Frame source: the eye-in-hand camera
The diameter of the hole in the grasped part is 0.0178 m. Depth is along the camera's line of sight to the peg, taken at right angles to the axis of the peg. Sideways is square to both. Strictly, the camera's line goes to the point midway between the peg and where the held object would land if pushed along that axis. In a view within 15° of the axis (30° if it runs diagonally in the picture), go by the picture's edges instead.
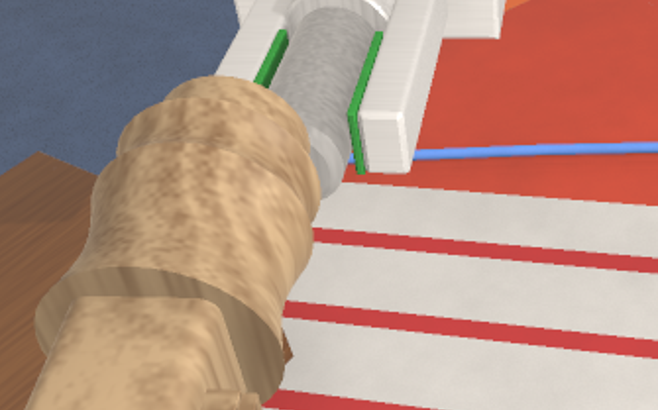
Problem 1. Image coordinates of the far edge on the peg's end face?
(277, 196)
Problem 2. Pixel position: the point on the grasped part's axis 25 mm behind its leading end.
(198, 246)
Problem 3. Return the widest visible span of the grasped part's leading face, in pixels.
156 px
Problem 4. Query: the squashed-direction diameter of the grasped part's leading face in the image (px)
111 px
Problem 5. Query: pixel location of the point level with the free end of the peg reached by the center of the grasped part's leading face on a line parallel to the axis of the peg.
(242, 122)
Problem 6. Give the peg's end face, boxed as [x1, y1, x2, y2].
[250, 136, 329, 200]
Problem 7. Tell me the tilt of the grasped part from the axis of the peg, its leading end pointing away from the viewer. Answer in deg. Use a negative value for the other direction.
-3
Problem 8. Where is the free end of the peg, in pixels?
(290, 169)
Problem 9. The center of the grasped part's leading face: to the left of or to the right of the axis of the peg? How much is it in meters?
Left, 0.0099 m
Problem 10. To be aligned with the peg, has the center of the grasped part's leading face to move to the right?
Yes
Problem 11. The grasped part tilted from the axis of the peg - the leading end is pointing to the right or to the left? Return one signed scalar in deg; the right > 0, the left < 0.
-4
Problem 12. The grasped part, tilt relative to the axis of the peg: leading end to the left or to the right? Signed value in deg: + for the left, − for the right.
4
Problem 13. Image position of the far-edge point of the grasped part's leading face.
(215, 185)
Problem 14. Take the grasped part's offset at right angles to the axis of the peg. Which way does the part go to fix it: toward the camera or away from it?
Away from the camera, 5.0 mm.
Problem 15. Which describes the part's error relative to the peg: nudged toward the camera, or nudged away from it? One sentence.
It's nudged toward the camera.
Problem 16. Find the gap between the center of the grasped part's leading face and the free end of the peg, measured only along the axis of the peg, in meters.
0.0041 m
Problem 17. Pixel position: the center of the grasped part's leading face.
(235, 136)
